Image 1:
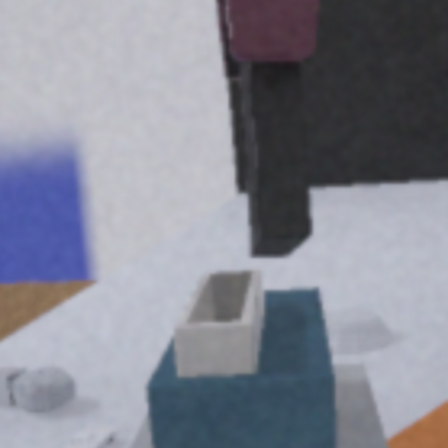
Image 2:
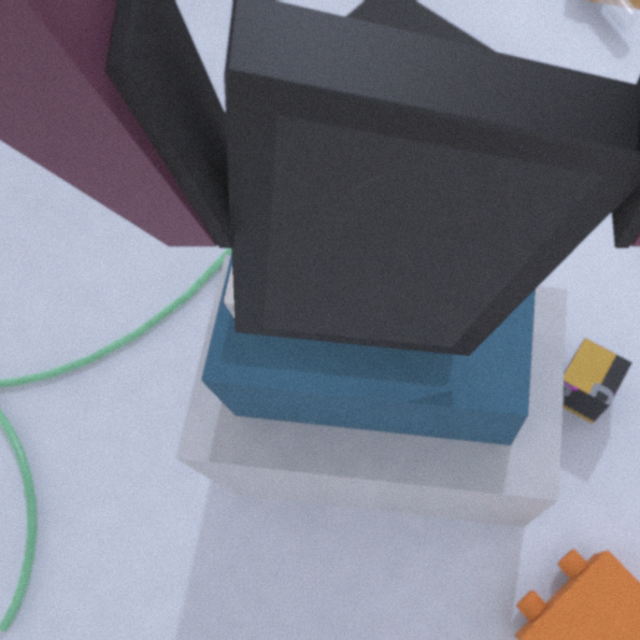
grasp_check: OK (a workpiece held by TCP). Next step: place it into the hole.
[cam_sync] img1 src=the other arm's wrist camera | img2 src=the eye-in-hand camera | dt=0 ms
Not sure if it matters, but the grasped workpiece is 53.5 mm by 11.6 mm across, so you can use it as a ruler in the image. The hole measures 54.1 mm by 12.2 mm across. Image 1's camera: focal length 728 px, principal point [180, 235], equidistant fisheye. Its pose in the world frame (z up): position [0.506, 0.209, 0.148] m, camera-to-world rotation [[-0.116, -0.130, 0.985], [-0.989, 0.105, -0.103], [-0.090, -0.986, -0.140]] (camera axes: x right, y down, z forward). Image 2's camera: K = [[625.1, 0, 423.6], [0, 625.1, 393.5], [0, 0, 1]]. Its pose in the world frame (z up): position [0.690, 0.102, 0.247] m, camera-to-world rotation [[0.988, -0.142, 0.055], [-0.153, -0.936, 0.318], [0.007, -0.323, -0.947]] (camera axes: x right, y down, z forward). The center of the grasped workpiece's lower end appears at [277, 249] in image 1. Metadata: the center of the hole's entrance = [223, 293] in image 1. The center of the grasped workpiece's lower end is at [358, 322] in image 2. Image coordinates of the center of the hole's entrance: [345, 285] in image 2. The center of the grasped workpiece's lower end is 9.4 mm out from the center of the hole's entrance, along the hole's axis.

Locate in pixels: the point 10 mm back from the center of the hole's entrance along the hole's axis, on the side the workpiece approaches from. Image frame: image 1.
[220, 254]
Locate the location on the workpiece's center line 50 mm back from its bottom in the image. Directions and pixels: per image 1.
[265, 64]
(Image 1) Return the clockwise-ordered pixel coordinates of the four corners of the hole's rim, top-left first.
[210, 273], [252, 270], [240, 321], [185, 323]
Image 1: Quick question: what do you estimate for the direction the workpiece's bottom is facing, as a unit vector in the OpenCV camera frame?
[0.04, 0.99, -0.12]
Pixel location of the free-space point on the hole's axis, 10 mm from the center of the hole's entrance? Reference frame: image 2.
[340, 264]
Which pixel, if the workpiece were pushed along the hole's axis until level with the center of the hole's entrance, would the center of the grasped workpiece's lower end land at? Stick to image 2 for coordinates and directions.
[361, 338]
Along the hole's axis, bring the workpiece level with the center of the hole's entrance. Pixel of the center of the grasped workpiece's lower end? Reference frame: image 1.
[279, 284]
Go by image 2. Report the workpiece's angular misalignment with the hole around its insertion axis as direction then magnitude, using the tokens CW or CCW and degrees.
CCW 6.3
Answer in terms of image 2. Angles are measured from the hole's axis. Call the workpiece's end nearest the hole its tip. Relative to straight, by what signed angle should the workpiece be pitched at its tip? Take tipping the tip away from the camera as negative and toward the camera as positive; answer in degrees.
+5.6°
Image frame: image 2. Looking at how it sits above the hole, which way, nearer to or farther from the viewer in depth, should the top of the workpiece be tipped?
Away from the viewer
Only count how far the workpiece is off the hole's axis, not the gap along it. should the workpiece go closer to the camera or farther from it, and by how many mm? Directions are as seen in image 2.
farther from the camera, 15.4 mm
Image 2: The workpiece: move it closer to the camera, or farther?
Farther
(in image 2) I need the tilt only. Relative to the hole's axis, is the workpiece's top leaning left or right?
Right
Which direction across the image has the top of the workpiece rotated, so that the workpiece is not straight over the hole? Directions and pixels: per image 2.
Right
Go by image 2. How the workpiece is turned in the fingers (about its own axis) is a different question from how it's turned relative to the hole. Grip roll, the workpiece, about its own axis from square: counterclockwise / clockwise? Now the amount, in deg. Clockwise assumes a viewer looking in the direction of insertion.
Clockwise, 0.3°
